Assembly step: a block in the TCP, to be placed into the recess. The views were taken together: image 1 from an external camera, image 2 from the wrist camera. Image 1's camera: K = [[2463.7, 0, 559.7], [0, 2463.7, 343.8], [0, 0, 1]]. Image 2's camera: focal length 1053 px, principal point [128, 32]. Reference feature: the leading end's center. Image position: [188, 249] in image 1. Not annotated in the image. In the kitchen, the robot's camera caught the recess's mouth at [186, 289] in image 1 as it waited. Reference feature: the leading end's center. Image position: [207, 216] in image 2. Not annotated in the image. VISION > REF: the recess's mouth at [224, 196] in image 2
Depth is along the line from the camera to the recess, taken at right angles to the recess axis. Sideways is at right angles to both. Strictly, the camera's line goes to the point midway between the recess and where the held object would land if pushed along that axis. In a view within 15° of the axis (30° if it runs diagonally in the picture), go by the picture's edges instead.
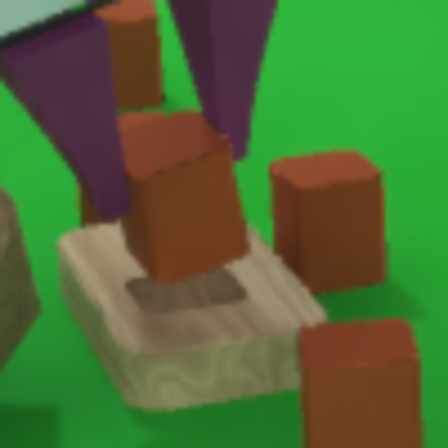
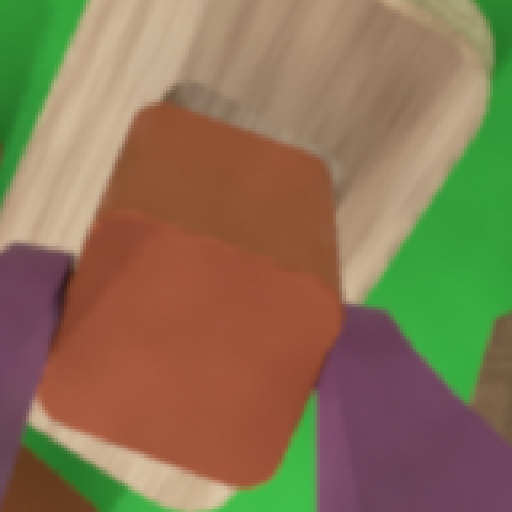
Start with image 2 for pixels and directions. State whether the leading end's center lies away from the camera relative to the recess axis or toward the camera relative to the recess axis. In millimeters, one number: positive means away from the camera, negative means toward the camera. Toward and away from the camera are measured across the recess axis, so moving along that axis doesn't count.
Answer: -3.3
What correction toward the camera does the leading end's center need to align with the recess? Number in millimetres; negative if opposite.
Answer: -3.3
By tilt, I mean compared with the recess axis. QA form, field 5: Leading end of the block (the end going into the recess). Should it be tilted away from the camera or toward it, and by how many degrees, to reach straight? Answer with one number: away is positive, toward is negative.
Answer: -9°
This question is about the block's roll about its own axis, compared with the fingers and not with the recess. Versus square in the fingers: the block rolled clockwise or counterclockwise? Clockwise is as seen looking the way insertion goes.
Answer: clockwise
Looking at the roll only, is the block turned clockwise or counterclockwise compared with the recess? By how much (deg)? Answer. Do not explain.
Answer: 6° counterclockwise
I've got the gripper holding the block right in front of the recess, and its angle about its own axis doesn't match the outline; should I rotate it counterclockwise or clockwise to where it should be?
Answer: Rotate it 6° clockwise.
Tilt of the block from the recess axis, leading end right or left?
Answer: left
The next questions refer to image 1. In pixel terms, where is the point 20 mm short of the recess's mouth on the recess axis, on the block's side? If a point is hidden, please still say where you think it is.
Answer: [179, 205]
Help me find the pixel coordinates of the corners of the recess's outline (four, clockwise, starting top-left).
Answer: [120, 279], [225, 264], [253, 299], [145, 316]
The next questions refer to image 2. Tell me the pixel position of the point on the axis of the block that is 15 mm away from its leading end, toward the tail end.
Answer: [196, 283]
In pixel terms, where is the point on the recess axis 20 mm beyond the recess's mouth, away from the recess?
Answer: [174, 284]
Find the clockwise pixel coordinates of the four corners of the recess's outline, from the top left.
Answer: [176, 68], [360, 171], [270, 316], [103, 218]
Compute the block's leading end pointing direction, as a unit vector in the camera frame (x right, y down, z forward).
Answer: [0.14, -0.28, 0.95]
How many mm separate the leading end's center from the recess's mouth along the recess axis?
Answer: 10.6 mm
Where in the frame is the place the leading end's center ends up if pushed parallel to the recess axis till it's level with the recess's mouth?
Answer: [231, 173]
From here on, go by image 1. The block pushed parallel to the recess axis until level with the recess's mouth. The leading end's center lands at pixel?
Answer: [192, 294]
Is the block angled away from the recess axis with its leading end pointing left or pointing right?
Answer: right
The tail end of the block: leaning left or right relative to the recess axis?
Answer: left
